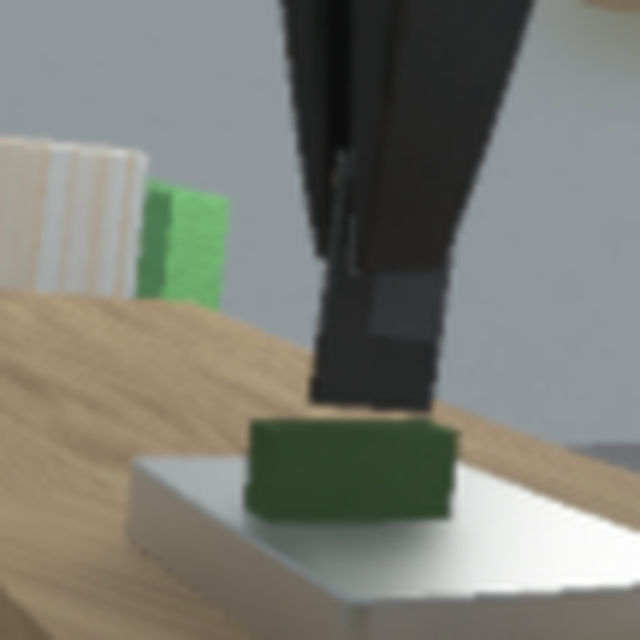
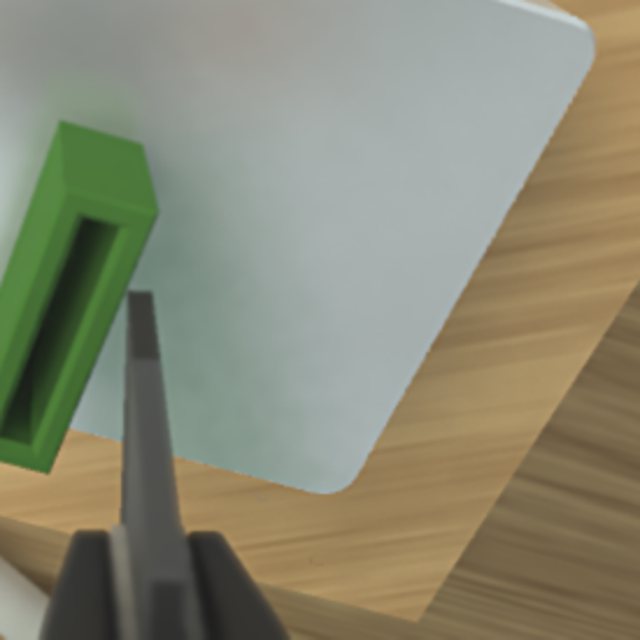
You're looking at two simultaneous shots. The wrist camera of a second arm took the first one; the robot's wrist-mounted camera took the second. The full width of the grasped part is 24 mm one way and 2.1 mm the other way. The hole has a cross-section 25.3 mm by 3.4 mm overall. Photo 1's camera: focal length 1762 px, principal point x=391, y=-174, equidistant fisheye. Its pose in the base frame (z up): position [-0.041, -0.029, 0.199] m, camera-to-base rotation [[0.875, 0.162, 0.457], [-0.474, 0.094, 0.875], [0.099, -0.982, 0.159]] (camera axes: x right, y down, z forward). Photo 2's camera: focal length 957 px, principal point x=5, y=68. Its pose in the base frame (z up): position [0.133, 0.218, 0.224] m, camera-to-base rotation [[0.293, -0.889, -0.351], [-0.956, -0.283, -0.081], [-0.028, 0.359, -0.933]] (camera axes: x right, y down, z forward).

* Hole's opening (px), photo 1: x=357, y=424
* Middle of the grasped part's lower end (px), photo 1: x=371, y=410
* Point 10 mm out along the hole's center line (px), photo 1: x=364, y=358
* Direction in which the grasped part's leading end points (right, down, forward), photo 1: [-0.13, 0.95, -0.28]
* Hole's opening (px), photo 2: x=56, y=342
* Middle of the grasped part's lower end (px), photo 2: x=135, y=412
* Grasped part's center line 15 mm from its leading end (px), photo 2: x=143, y=535
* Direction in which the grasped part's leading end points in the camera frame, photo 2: [0.09, -0.25, 0.96]
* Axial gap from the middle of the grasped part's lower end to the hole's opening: 3.7 mm
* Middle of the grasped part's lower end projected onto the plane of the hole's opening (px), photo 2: x=131, y=384
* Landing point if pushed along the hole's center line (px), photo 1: x=368, y=436

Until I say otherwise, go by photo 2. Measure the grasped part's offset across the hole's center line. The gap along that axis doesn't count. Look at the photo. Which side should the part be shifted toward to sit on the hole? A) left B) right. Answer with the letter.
A

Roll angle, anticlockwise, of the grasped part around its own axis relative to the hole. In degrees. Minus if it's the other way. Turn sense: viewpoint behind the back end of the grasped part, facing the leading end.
17.6

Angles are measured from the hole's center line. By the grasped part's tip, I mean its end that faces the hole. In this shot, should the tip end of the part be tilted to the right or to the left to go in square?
It should be tilted to the left.

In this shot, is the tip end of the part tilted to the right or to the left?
It's tilted to the right.

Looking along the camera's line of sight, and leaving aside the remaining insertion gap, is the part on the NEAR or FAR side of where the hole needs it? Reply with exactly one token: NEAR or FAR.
FAR

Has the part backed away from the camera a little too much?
Yes

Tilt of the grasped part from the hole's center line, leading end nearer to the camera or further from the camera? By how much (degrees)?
6.8° further

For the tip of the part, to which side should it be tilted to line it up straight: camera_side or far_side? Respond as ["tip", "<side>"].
["tip", "camera_side"]
